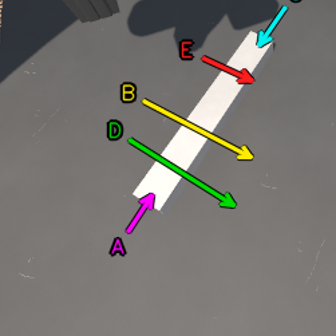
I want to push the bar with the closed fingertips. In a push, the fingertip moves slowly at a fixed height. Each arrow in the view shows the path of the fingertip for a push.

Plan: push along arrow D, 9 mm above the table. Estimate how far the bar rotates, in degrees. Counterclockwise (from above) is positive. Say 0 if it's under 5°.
42
